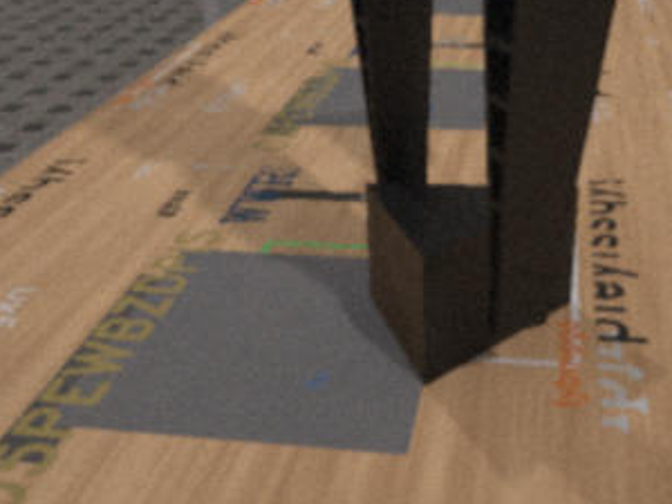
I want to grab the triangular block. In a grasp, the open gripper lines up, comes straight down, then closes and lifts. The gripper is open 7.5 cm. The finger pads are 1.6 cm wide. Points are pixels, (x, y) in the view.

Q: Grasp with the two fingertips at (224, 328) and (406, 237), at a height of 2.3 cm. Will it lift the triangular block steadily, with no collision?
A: No
